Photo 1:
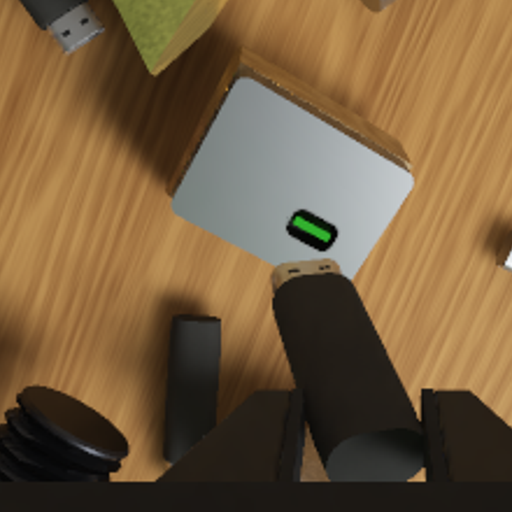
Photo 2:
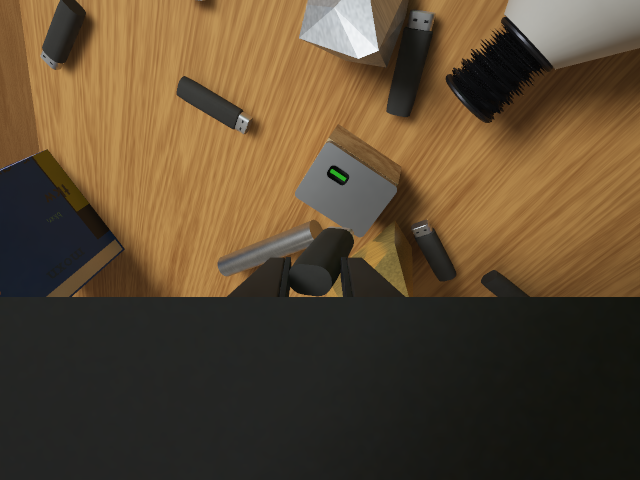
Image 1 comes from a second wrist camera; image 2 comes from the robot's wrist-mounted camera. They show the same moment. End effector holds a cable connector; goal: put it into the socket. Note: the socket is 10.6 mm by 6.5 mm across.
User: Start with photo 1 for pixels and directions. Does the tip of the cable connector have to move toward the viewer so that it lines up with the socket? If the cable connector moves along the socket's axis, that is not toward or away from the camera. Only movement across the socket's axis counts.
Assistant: No
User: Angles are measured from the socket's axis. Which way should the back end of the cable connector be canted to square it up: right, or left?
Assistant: It should be canted left.
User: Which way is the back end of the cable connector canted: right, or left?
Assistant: It's canted right.
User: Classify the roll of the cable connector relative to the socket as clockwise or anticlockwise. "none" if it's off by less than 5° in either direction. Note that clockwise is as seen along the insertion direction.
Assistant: Anticlockwise
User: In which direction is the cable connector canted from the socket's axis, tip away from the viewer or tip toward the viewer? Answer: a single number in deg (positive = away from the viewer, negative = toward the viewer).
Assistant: -5
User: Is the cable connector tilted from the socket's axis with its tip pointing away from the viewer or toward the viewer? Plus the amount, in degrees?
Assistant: 5° toward
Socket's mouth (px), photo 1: [312, 230]
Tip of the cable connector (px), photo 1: [305, 278]
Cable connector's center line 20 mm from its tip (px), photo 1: [334, 351]
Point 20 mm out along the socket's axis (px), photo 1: [318, 269]
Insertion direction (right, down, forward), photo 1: [-0.11, -0.49, 0.86]
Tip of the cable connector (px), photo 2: [339, 235]
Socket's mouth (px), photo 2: [338, 175]
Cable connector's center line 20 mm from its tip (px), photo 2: [327, 252]
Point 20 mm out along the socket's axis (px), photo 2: [335, 184]
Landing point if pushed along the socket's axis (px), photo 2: [344, 199]
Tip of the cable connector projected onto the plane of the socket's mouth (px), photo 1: [292, 176]
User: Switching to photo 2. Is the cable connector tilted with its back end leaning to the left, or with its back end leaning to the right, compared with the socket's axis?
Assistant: Left
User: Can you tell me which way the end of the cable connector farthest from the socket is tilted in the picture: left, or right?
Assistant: Left
